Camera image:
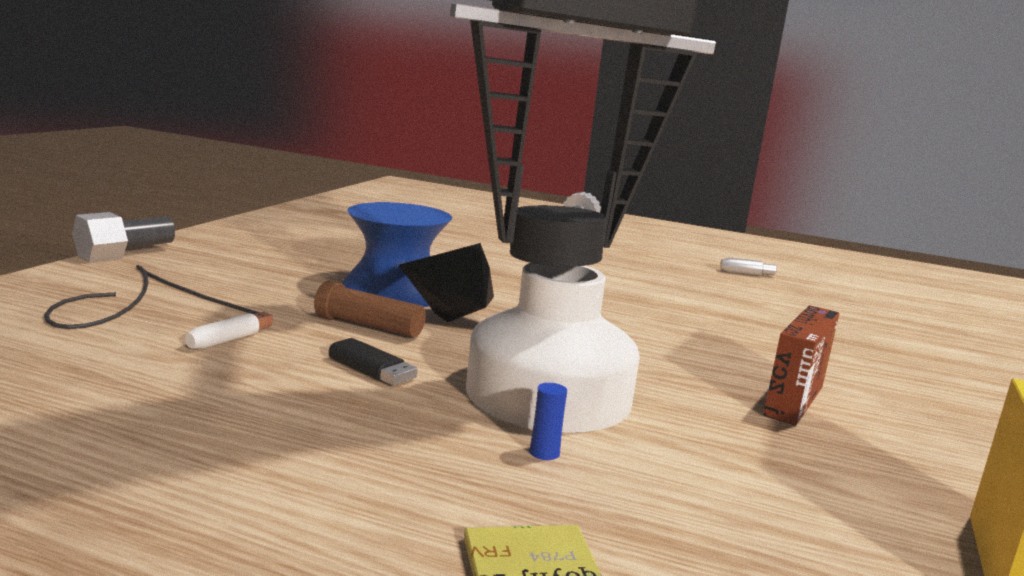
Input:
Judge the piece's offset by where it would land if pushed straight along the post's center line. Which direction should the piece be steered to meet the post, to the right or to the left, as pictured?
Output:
It should be steered to the right.
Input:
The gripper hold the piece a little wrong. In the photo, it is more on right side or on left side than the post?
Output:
Left side
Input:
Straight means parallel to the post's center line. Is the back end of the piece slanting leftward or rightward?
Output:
It slants leftward.
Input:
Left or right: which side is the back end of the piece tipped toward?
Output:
Left
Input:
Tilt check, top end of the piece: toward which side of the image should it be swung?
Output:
Right
